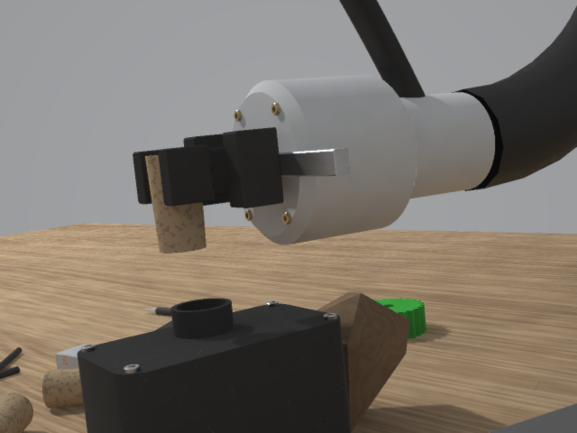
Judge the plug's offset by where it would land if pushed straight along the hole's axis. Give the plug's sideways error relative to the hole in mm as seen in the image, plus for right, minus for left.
-4.6 mm
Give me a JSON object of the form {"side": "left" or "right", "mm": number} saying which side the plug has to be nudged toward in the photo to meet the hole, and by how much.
{"side": "right", "mm": 4.6}
